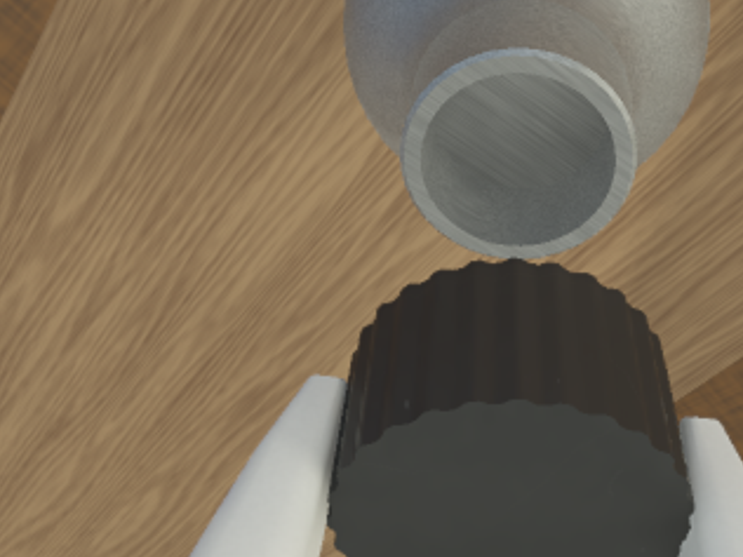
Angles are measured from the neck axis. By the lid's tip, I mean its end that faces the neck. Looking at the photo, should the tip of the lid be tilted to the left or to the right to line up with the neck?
To the right.

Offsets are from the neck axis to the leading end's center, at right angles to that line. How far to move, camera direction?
13.5 mm toward the camera.

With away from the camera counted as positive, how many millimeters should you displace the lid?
-13.5 mm

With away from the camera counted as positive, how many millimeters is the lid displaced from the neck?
13.5 mm
